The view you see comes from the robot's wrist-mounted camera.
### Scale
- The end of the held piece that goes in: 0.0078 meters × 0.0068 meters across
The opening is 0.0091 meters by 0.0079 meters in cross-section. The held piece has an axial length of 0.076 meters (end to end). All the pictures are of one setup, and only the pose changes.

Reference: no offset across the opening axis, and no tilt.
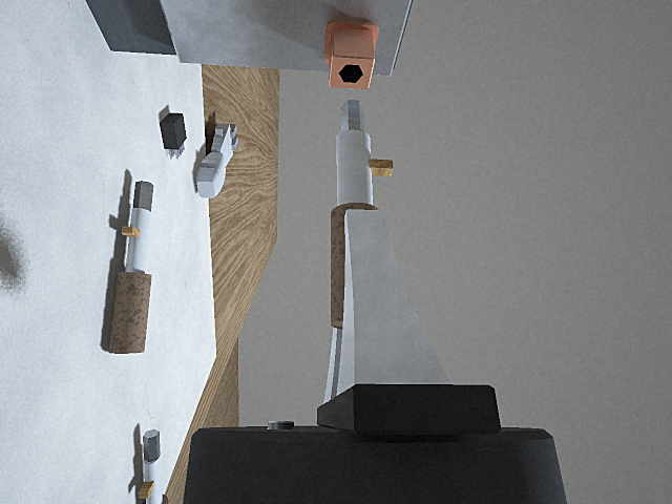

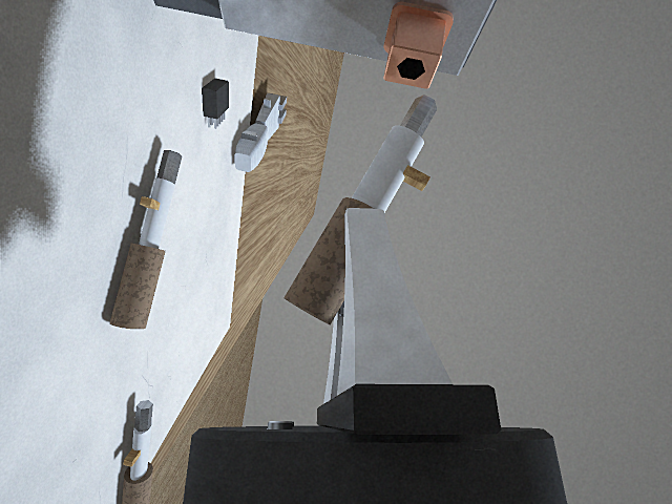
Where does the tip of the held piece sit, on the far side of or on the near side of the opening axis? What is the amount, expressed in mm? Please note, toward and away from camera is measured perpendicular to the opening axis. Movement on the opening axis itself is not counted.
7 mm to the far side

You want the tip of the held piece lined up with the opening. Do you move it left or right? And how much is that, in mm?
6 mm left

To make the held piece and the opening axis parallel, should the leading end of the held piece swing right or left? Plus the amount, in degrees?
19 degrees left
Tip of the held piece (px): (426, 103)
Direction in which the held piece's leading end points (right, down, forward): [0.49, -0.84, 0.21]
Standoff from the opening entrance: 6 mm

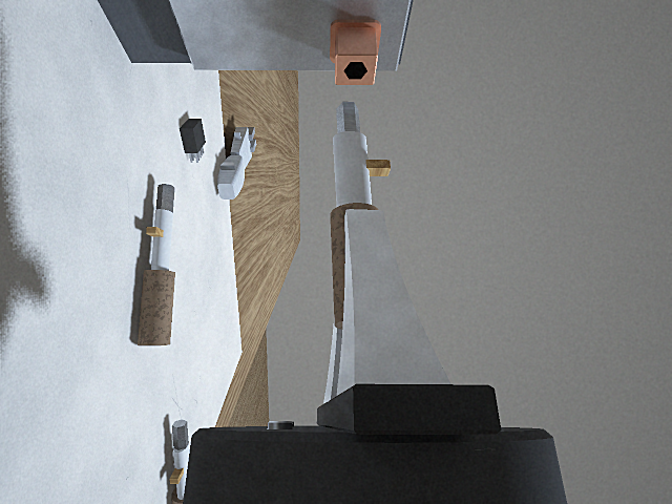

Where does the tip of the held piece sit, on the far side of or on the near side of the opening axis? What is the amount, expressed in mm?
2 mm to the near side

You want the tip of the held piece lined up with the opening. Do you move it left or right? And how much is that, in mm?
3 mm right

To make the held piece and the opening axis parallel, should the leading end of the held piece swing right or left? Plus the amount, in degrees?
2 degrees right
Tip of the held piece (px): (347, 108)
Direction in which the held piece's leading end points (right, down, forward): [-0.03, -0.91, 0.41]
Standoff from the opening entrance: 21 mm

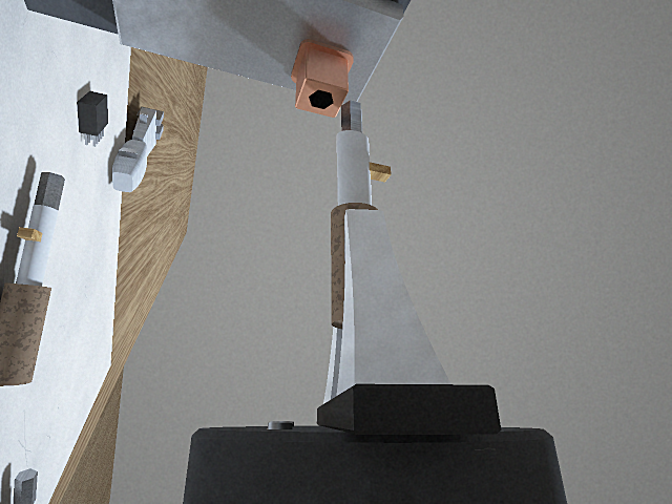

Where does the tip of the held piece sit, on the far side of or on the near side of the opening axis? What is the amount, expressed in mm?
3 mm to the far side

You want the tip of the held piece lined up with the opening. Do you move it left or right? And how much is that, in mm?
10 mm left

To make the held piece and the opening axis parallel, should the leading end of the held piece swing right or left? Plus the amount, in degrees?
0 degrees
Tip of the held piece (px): (351, 108)
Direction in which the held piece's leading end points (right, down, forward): [0.00, -0.91, 0.41]
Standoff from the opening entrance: 1 mm

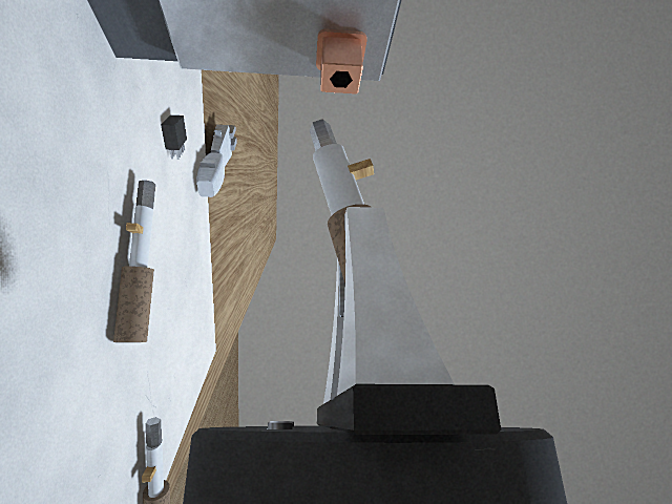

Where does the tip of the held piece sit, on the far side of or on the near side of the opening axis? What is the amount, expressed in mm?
0 mm

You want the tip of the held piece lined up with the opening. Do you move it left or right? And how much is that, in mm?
8 mm right

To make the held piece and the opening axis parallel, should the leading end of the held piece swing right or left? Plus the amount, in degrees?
14 degrees right
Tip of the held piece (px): (319, 127)
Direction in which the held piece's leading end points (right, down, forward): [-0.24, -0.83, 0.51]
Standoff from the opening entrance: 24 mm

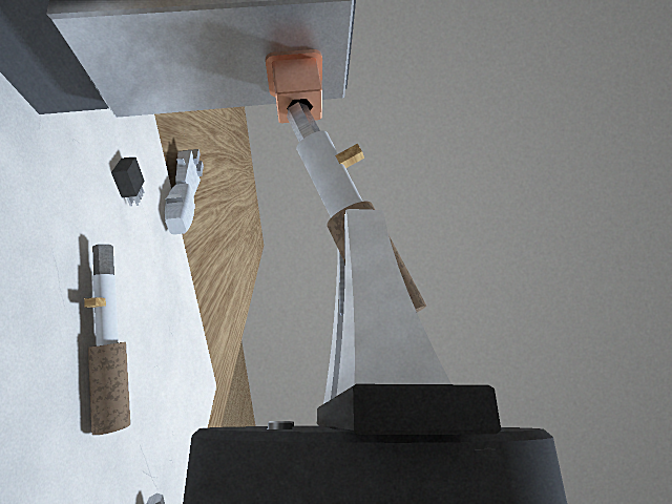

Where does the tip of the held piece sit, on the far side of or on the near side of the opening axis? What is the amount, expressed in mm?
0 mm

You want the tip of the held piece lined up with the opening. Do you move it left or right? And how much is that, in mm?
1 mm right

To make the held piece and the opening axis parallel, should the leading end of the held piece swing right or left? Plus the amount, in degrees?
15 degrees right
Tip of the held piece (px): (296, 110)
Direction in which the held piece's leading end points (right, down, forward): [-0.40, -0.86, 0.32]
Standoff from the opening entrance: 1 mm

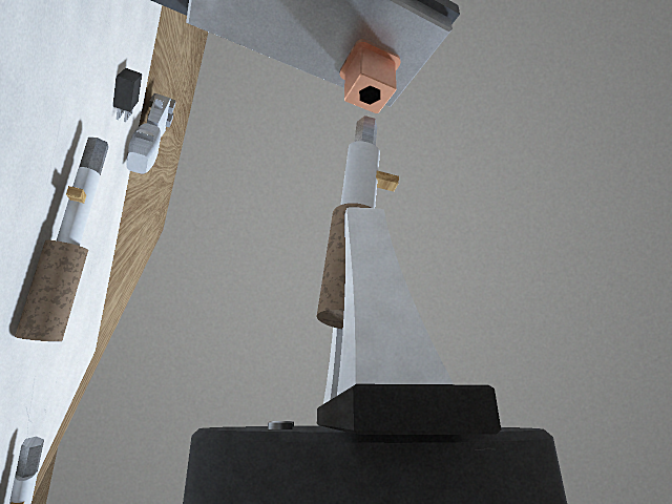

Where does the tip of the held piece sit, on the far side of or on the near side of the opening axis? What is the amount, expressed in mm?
2 mm to the far side

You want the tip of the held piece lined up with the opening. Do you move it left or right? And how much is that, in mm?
1 mm right

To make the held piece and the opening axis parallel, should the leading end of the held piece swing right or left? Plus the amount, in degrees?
5 degrees left
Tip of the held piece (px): (367, 123)
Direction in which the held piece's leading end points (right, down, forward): [0.13, -0.85, 0.51]
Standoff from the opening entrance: 12 mm

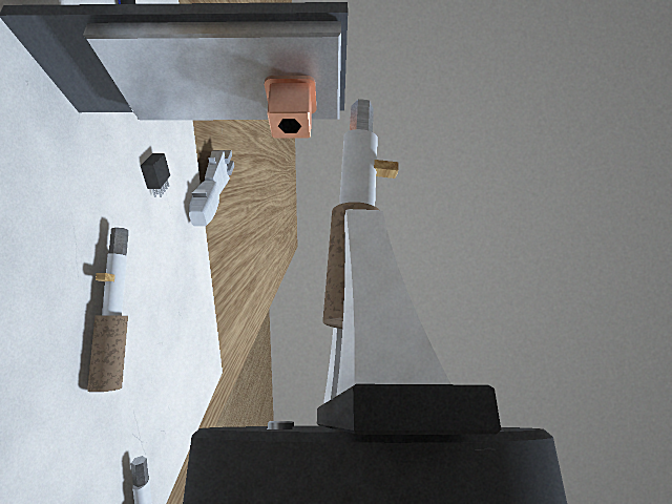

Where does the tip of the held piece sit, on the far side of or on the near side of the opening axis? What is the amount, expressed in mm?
12 mm to the near side

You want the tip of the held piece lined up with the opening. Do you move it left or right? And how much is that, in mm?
26 mm left

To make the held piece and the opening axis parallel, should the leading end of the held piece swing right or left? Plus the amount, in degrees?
4 degrees left
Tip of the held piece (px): (362, 106)
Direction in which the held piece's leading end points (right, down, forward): [0.07, -0.91, 0.40]
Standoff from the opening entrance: 2 mm
